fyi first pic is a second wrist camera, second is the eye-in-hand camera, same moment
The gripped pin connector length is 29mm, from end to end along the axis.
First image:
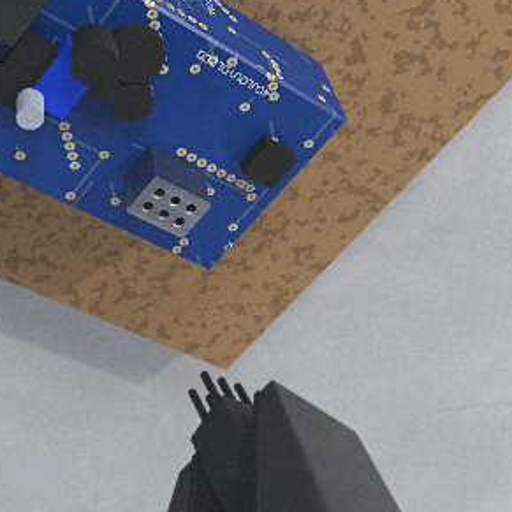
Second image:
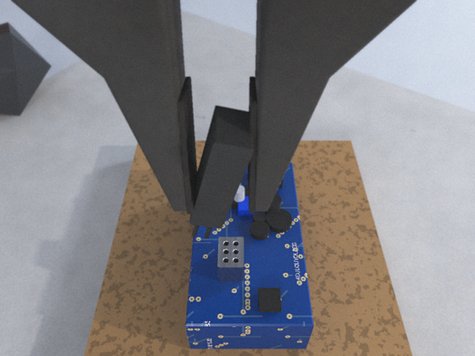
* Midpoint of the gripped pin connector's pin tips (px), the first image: [214, 388]
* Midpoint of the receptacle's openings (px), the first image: [169, 208]
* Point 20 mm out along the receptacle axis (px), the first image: [188, 320]
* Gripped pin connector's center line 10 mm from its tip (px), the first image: [247, 448]
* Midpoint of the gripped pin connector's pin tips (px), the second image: [201, 224]
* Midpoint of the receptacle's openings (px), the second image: [230, 251]
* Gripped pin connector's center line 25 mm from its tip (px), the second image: [228, 143]
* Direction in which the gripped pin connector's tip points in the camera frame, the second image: [-0.24, 0.61, 0.76]
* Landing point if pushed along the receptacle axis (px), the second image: [207, 278]
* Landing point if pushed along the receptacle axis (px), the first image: [190, 259]

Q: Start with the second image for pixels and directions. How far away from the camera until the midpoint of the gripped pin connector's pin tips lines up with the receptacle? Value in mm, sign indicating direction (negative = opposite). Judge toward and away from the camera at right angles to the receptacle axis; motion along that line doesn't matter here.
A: 7

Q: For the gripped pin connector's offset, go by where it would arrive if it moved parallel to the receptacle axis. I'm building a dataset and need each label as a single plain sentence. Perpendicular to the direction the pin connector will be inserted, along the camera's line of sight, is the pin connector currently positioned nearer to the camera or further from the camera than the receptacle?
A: It is positioned nearer to the camera.

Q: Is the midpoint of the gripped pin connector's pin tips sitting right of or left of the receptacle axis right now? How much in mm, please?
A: Left, 6 mm

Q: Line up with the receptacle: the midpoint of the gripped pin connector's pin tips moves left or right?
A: Right

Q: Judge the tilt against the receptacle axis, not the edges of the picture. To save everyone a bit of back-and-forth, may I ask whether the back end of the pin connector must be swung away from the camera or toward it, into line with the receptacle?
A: Away

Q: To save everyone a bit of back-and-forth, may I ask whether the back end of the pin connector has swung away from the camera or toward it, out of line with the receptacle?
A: Toward

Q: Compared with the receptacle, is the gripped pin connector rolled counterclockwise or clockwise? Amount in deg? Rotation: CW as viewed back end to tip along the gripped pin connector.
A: 0°

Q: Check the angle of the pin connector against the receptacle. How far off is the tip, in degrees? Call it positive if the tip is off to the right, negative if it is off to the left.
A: -14°

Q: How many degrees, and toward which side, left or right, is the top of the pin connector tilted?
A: 14 degrees, right
